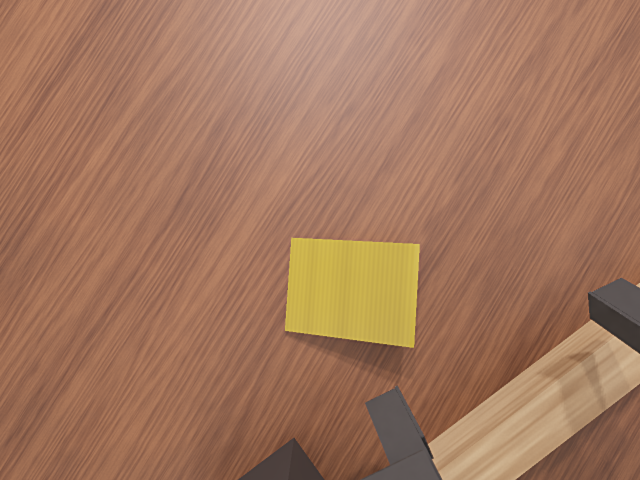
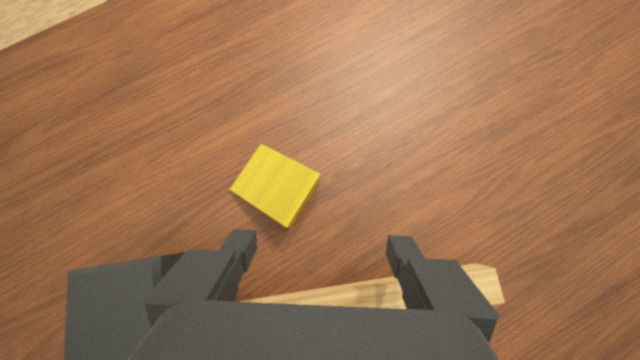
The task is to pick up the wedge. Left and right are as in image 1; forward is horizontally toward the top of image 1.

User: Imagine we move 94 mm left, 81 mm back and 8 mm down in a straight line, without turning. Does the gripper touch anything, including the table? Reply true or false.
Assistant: true
